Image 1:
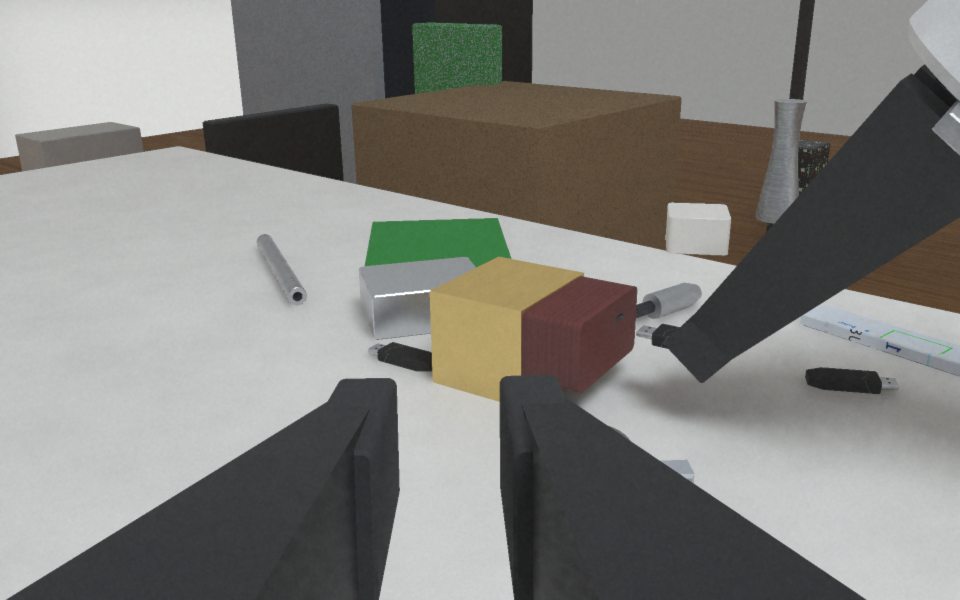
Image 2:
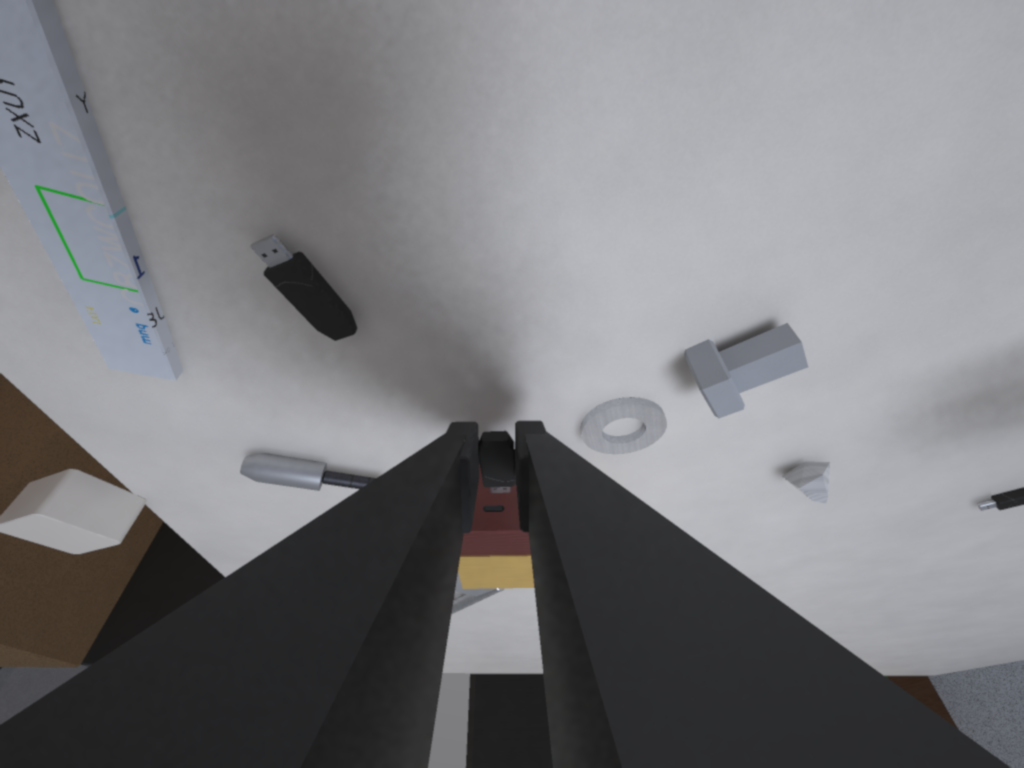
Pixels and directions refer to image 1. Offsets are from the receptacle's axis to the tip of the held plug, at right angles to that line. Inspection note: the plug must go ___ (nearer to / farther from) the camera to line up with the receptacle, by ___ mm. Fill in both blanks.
Farther from, 1.5 mm
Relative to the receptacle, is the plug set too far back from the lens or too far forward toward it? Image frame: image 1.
Too far forward toward the lens, 1.5 mm.
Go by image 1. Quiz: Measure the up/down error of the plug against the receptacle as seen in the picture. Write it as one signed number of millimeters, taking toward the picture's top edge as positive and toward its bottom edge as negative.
-3.5 mm
